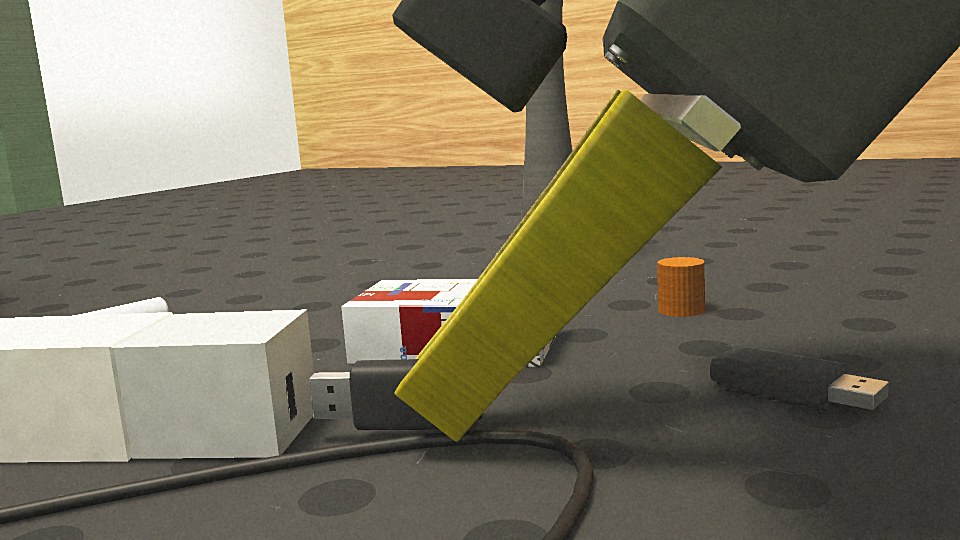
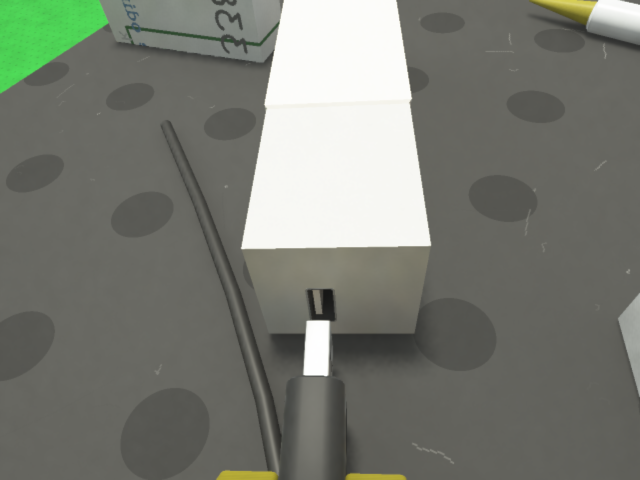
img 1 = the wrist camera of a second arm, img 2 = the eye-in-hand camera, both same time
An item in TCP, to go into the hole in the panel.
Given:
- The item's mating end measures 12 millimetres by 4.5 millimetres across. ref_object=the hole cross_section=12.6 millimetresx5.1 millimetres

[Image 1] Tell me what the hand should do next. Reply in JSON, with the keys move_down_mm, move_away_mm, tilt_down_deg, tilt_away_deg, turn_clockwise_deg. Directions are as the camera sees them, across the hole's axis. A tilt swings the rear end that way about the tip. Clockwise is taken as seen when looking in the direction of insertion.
{"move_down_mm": -0.1, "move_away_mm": 0.1, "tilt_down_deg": 0, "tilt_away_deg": 0, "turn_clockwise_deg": 0}
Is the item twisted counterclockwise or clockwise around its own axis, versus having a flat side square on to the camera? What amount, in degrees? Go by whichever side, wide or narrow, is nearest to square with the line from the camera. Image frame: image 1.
Counterclockwise, 21°
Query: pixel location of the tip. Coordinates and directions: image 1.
(313, 395)
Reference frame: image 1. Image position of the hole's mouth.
(290, 396)
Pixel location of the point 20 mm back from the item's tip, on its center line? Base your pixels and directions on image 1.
(384, 394)
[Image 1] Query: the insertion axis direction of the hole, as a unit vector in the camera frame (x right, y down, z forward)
[-0.99, 0.04, 0.13]
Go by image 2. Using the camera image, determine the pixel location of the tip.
(320, 334)
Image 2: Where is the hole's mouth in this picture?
(321, 305)
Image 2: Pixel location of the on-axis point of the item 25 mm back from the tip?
(315, 472)
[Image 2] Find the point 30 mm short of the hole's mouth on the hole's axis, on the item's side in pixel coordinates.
(316, 461)
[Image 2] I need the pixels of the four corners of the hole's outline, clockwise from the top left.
(306, 289), (332, 288), (335, 320), (312, 320)
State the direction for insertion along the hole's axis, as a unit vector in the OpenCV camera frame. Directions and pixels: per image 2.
[0.04, -0.78, 0.63]
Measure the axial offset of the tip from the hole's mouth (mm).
6.6 mm
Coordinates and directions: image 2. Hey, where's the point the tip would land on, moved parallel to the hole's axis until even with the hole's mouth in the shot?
(321, 305)
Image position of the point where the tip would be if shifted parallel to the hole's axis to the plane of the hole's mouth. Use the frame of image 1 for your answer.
(290, 396)
